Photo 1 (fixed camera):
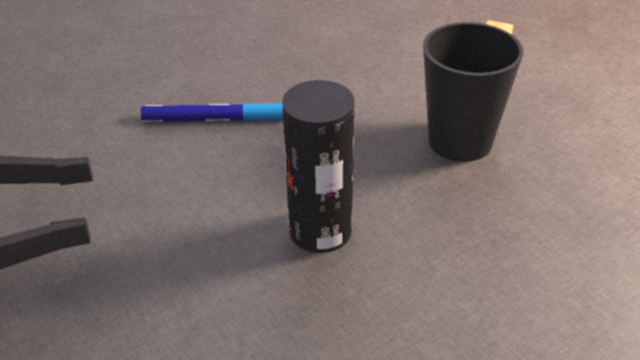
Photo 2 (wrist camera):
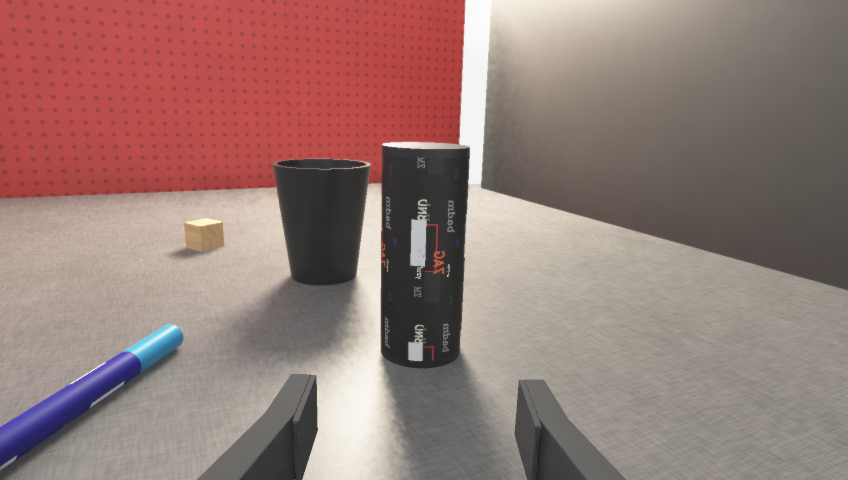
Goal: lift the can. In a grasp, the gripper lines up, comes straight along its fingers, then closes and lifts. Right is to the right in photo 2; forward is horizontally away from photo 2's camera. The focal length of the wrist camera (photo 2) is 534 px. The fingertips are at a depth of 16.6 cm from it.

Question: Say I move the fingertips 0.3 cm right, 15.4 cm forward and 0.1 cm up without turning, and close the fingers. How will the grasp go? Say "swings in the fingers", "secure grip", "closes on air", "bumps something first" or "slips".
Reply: slips

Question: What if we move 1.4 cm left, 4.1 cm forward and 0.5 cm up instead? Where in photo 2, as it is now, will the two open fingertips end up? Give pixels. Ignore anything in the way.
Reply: [300, 332] and [462, 336]

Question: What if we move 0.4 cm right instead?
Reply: [331, 403] and [530, 408]

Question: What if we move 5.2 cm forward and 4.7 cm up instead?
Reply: [340, 219] and [502, 223]

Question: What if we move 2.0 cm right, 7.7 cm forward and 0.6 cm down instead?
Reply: [393, 323] and [530, 326]

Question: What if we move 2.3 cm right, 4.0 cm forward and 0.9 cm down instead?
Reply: [397, 368] and [556, 372]

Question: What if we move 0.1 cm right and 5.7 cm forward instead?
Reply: [347, 328] and [496, 332]

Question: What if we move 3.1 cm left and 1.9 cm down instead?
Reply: [221, 453] and [415, 457]

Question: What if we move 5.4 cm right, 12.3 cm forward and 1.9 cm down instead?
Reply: [461, 313] and [574, 316]
